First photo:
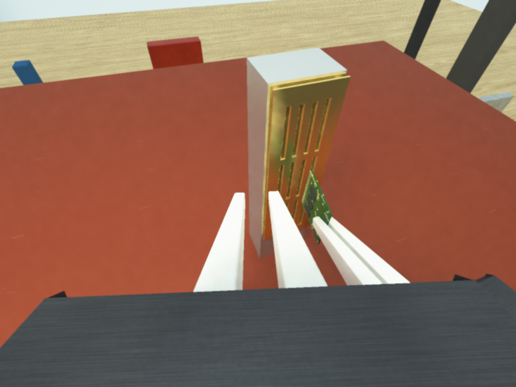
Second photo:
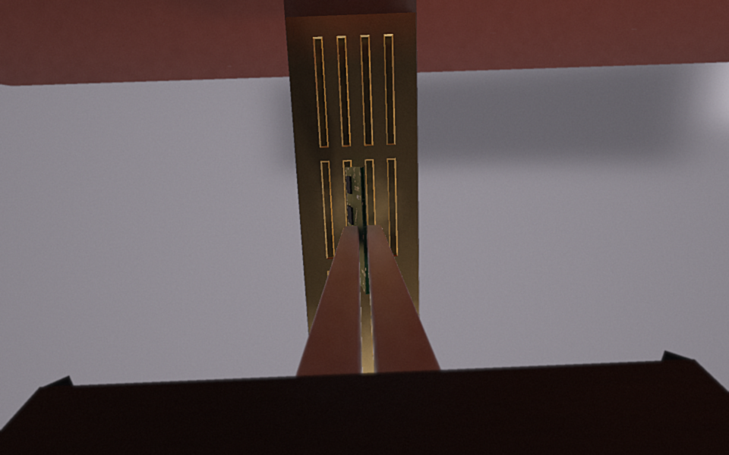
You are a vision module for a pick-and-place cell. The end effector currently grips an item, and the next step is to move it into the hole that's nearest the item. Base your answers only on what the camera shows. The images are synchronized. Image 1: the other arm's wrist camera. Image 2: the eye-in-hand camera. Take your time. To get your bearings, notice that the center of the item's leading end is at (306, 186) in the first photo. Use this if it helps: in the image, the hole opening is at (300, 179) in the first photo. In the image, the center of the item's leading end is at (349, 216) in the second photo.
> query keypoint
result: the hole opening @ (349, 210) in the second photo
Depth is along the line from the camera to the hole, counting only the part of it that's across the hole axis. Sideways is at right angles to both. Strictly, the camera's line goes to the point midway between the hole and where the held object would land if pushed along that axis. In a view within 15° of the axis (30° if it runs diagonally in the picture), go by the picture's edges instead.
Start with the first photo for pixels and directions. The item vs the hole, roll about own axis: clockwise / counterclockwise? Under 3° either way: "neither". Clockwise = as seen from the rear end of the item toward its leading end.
neither

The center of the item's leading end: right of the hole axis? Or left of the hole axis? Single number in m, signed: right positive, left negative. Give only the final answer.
0.0006

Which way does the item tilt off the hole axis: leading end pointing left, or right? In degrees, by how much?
Right, 9°

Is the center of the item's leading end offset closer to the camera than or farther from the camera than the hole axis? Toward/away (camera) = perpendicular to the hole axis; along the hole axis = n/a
Closer

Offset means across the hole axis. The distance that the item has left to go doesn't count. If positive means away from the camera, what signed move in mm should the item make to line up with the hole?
+1.1 mm
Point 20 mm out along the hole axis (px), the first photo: (310, 193)
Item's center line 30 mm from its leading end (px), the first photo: (316, 211)
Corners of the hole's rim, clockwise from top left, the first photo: (303, 160), (306, 159), (299, 195), (296, 196)
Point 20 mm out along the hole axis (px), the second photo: (348, 217)
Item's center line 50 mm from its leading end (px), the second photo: (364, 231)
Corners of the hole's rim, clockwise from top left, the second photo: (343, 161), (350, 161), (354, 256), (348, 257)
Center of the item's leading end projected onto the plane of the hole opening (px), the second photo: (349, 212)
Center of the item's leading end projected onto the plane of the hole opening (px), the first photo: (301, 178)
